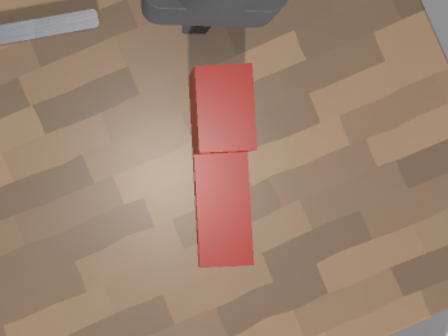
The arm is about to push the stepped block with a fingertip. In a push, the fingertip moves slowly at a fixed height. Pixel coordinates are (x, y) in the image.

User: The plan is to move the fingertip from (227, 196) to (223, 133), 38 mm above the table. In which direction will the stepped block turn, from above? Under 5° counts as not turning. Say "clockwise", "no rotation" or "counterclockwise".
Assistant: no rotation
